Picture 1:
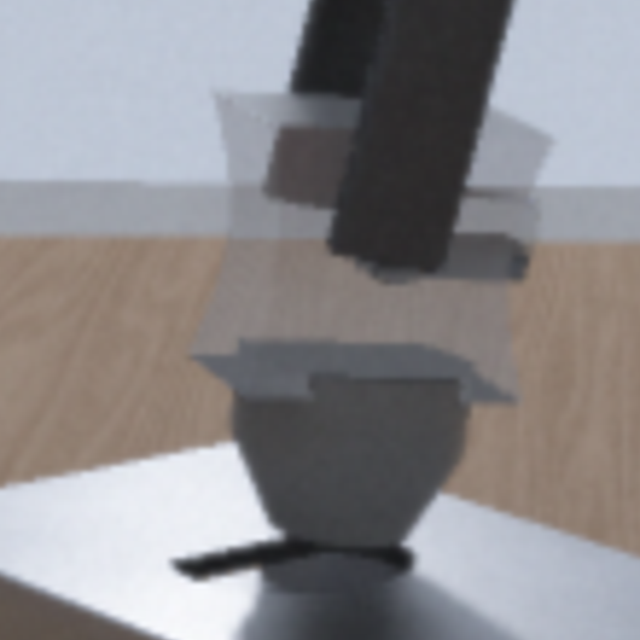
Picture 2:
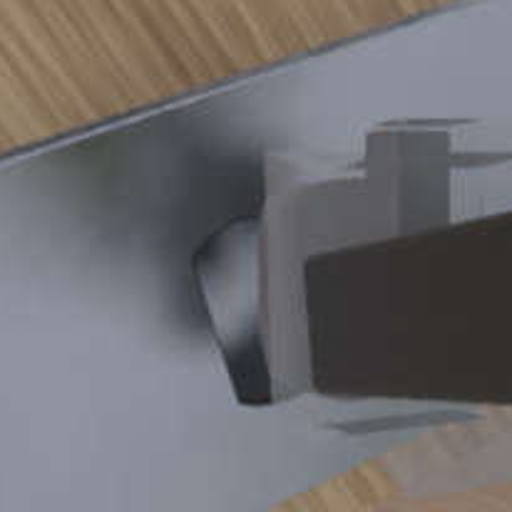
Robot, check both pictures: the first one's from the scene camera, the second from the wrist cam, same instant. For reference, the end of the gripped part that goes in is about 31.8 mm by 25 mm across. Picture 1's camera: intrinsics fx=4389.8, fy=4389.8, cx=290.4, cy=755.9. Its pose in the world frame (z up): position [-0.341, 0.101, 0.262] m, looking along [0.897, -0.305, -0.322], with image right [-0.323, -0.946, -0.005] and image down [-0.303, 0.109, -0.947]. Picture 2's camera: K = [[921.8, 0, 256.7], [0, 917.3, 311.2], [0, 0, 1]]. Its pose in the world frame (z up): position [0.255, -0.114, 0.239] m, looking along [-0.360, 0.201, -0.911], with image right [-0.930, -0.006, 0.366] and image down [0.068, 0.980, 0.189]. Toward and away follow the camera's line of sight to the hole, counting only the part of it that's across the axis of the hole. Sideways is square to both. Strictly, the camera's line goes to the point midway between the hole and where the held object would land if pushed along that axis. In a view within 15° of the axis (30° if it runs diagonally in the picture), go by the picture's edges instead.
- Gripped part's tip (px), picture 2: (289, 282)
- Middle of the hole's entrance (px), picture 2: (267, 311)
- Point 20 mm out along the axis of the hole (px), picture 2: (317, 337)
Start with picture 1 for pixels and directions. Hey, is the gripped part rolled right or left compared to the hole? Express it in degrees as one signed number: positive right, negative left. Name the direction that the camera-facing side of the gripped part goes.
-19
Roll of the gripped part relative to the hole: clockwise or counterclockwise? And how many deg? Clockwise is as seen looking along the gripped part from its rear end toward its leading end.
19 degrees clockwise
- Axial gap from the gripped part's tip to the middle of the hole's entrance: 4 mm
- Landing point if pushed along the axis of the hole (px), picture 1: (337, 559)
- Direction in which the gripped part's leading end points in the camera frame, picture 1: [-0.10, 0.95, 0.29]
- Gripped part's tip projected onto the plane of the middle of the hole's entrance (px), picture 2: (278, 278)
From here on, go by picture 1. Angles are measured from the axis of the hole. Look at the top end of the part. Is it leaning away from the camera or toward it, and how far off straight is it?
Away from the camera, 2 degrees
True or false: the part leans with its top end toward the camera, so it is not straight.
False
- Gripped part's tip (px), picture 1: (337, 528)
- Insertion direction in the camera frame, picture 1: [0.01, 0.95, 0.32]
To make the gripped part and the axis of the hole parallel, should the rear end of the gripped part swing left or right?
Left
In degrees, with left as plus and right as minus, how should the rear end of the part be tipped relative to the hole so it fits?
+6°
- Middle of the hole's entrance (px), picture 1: (293, 559)
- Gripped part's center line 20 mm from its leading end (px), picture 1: (353, 383)
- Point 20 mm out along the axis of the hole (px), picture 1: (292, 415)
